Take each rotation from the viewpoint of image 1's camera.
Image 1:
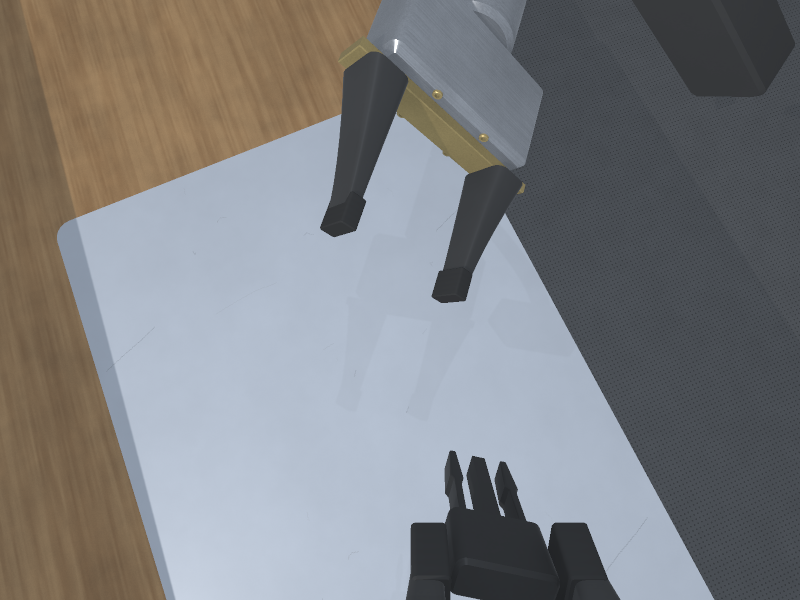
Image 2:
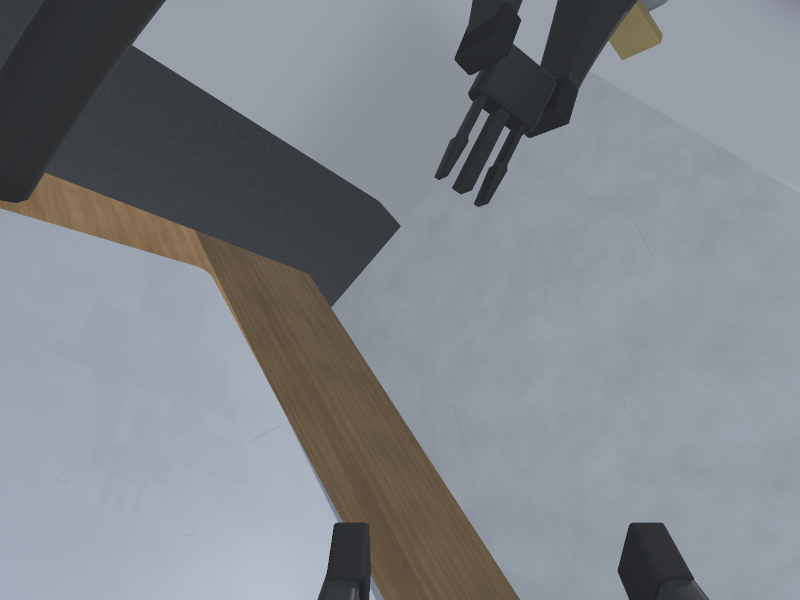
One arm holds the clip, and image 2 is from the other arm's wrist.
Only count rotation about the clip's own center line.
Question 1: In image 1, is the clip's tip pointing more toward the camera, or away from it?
Away
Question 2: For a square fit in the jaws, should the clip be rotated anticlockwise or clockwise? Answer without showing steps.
Anticlockwise
